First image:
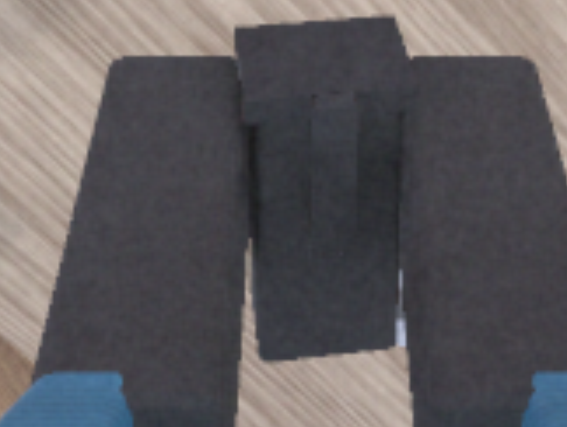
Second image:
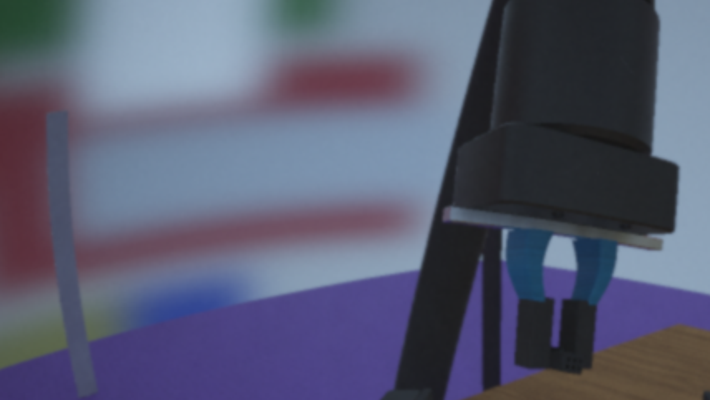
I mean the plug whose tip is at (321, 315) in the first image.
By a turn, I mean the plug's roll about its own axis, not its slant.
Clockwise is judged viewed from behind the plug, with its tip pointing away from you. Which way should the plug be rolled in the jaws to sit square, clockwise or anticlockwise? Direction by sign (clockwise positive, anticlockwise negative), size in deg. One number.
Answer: 8

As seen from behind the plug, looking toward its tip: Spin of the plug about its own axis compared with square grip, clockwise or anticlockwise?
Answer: Anticlockwise
